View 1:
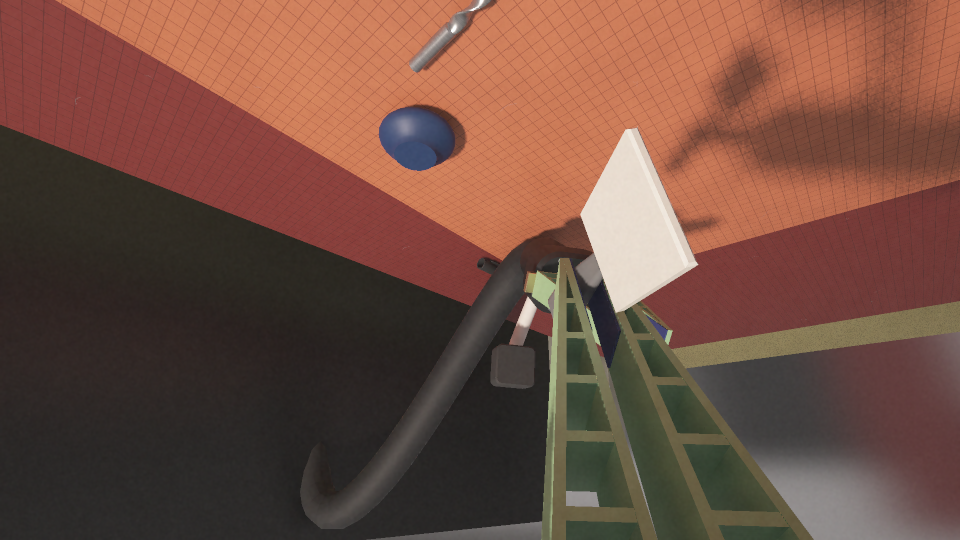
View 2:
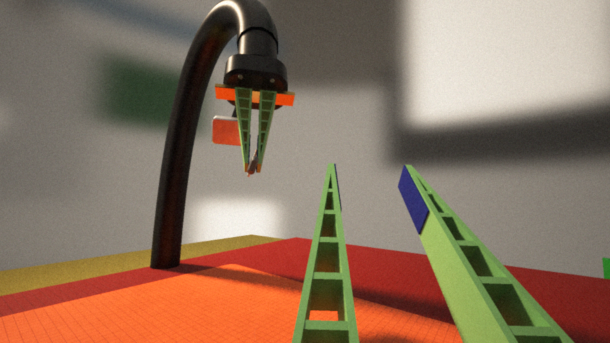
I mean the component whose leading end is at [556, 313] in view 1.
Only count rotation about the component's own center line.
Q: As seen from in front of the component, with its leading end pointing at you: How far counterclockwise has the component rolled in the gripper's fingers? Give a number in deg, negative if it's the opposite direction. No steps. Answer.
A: -16
